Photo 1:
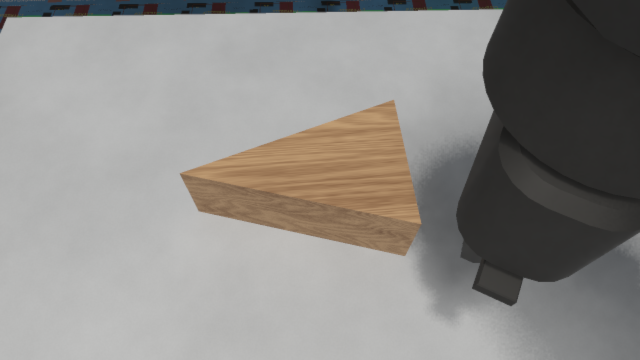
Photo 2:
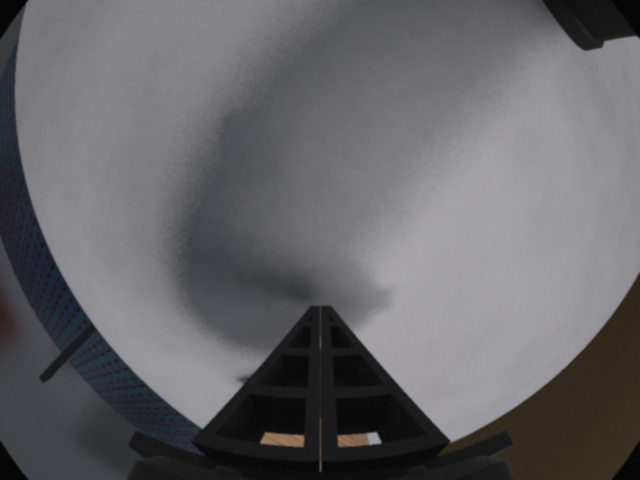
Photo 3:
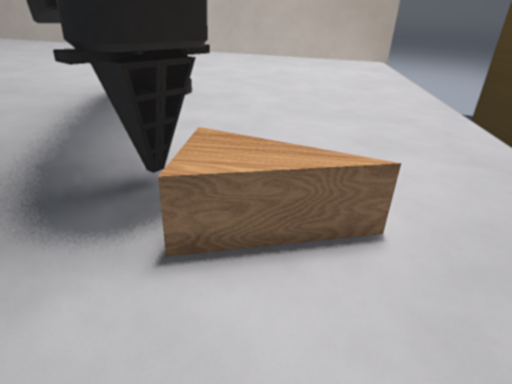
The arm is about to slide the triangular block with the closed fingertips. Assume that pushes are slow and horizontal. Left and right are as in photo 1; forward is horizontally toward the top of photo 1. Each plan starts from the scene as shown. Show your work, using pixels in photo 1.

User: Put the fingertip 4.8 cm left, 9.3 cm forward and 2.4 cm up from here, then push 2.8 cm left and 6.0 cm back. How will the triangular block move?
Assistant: Center of mass: (330, 183)
Path: (375, 89) to (329, 177)
The line of the push goes through the center of mass.
The fingertip meets that side 49° from head-on, so it slides along it, and the force ends up left of the center of mass.
That turns it clockwise.
Answer: It slides, and turns clockwise by about 20° (seen from above).

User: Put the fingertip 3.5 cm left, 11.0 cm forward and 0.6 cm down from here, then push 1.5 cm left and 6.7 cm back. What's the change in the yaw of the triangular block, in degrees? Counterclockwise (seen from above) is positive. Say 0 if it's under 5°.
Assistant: Center of mass: (330, 183)
Path: (388, 100) to (371, 187)
Looking along the push, its line passes 2.3 cm left of the center of mass.
Pushing on the left turns it clockwise.
Answer: -29

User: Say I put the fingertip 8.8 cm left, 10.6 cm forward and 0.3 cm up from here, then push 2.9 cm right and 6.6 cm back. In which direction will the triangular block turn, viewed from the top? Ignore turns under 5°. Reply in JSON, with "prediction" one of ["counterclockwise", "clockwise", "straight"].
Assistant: Center of mass: (330, 183)
Path: (308, 94) to (356, 183)
Looking along the push, its line passes 1.6 cm left of the center of mass.
Pushing on the left turns it clockwise.
Answer: {"prediction": "clockwise"}

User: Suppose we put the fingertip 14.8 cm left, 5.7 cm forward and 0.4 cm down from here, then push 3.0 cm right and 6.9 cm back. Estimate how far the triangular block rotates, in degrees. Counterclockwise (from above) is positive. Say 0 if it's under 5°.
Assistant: Center of mass: (330, 183)
Path: (210, 165) to (251, 276)
Looking along the push, its line passes 5.8 cm right of the center of mass.
Pushing on the right turns it counterclockwise.
Answer: 45

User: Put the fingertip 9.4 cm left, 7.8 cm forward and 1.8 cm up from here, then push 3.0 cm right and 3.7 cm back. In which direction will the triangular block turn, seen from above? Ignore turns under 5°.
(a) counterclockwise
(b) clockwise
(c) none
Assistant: Center of mass: (330, 183)
Path: (299, 116) to (352, 170)
Looking along the push, its line passes 1.2 cm left of the center of mass.
Pushing on the left turns it clockwise.
Answer: b
